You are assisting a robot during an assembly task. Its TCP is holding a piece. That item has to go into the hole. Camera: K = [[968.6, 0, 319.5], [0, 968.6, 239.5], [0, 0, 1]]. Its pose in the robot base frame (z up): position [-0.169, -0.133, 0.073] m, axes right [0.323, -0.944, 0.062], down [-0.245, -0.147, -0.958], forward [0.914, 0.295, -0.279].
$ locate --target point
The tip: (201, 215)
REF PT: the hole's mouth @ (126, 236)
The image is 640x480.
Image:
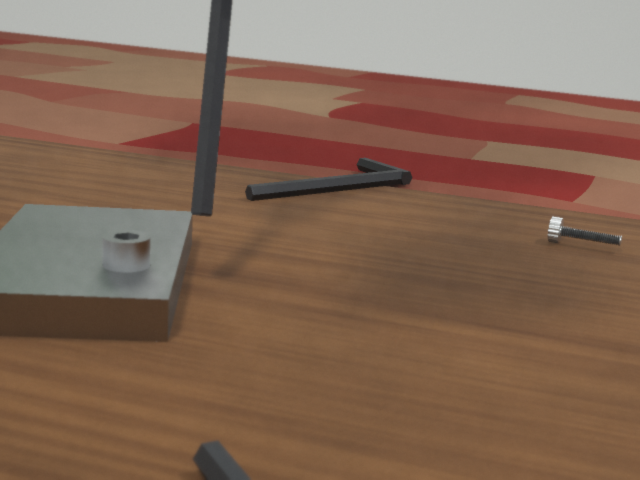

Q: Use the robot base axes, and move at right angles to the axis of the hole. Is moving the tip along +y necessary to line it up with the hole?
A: yes
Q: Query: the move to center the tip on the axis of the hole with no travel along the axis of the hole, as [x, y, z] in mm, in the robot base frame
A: [-14.5, 10.2, 0.0]
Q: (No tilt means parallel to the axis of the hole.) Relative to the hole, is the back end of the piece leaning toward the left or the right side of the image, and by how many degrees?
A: Toward the right side, 5 degrees
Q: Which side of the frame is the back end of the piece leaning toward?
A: Right
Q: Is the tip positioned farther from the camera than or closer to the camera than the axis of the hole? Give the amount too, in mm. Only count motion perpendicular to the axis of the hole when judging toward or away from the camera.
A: farther, 8.2 mm
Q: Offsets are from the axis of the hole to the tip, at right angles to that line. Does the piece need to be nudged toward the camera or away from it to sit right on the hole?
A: Toward it
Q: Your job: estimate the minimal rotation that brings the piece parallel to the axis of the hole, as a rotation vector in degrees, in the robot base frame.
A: [5, -19, 0]
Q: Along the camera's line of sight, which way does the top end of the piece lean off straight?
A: Away from the camera
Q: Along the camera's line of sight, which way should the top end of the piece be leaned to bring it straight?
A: Toward the camera
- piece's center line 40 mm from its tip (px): (218, 35)
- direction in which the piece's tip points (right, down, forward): [-0.09, 0.99, -0.07]
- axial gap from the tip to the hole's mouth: 2.7 mm
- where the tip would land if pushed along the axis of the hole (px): (201, 227)
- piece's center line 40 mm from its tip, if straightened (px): (206, 28)
